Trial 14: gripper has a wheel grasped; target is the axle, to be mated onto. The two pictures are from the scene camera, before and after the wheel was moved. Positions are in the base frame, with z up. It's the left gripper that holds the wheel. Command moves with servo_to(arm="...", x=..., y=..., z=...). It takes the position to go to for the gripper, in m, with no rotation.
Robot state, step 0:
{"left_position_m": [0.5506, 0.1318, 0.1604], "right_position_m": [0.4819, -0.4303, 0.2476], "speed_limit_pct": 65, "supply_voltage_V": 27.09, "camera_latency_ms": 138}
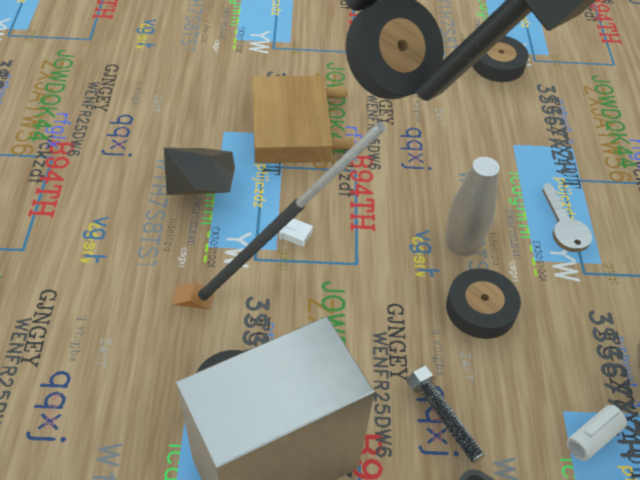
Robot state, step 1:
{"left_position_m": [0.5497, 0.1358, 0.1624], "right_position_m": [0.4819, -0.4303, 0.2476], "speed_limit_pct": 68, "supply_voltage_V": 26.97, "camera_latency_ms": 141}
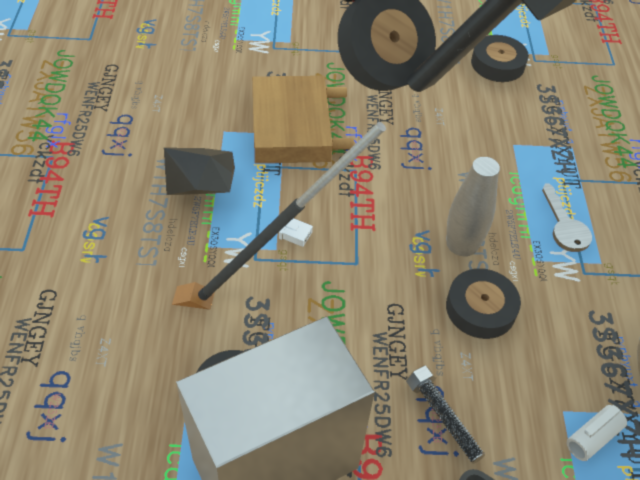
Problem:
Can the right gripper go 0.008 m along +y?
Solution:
servo_to(arm="right", x=0.4819, y=-0.4223, z=0.2476)

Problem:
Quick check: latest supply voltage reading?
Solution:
26.97 V
